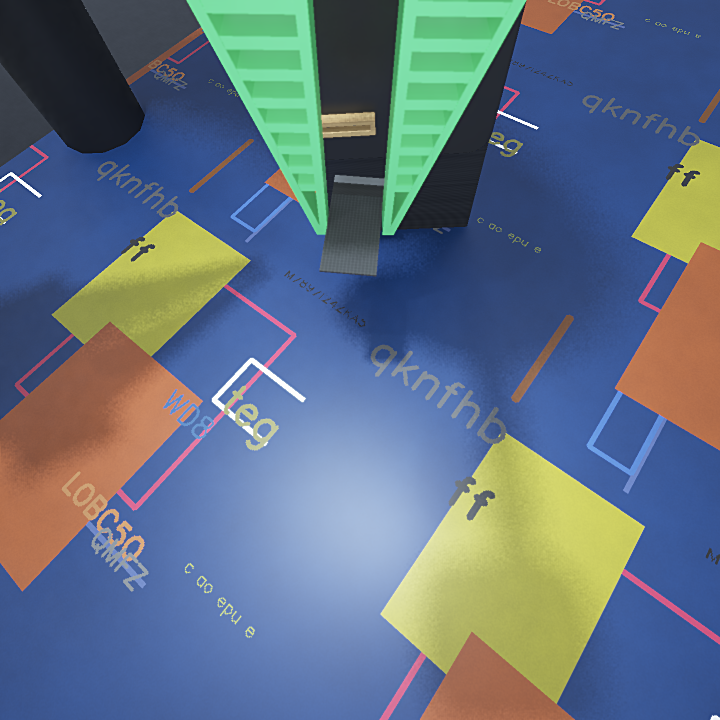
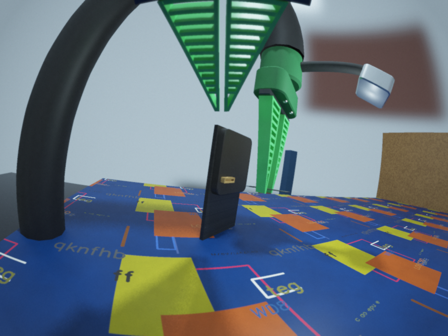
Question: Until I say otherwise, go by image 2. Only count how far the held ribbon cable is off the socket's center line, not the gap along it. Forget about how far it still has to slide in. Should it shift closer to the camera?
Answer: Yes
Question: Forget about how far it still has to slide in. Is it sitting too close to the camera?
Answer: No
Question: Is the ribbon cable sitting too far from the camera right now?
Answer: Yes
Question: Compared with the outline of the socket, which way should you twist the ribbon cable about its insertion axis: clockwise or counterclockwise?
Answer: Twist it counterclockwise.
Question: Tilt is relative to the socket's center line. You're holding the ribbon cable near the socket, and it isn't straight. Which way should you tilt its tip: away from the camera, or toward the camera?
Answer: toward
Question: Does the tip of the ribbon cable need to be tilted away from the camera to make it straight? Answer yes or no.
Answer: no
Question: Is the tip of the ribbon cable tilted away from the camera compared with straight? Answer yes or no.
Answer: yes
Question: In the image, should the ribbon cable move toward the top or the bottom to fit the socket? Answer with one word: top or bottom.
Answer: top
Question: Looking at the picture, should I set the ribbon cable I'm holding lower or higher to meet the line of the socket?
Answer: higher
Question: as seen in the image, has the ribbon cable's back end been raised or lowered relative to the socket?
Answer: it's been raised.
